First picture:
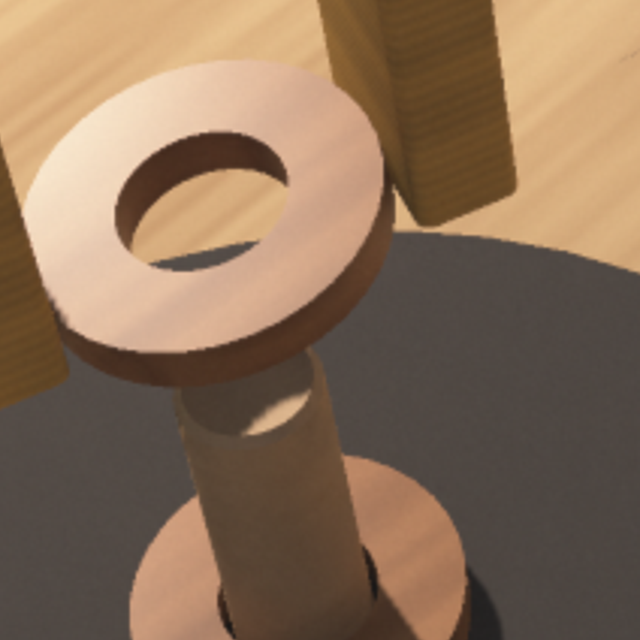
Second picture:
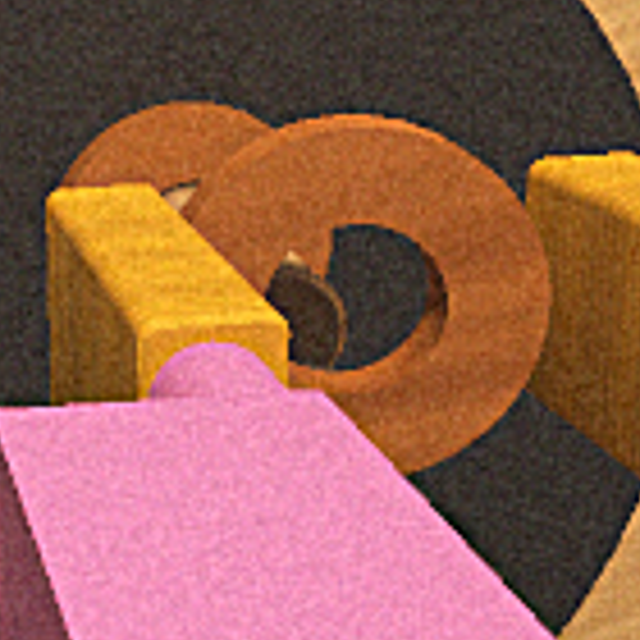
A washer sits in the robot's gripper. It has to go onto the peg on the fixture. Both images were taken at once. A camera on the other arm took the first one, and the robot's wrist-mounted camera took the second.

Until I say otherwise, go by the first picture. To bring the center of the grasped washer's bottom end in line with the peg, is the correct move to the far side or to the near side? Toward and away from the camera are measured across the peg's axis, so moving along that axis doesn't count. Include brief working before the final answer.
The first picture: leading end at (216, 238), peg at (247, 382)
The second picture: leading end at (338, 290), peg at (279, 334)
Let g be the gap along the axis, d the offset away from the first picture's camera, and s the offset to the right in the first picture
s ≈ 0.4 mm
In the first picture it looks 12.2 mm out along the axis: 0.64 g + 0.77 d = 12.2
In the second picture it looks 0.5 mm out along the axis: 0.43 g - 0.56 d + 0.71 s = 0.5
Solving: g = 10.1 mm, d = 7.4 mm
So: near side

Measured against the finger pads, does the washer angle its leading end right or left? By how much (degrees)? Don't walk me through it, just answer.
right, 6 degrees
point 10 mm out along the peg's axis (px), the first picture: (228, 305)
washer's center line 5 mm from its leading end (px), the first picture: (201, 200)
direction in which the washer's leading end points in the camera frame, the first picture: [0.12, 0.69, 0.71]
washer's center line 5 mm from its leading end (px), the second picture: (354, 309)
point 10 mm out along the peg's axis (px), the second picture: (316, 372)
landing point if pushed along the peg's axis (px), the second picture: (299, 257)
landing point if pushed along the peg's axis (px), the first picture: (235, 315)
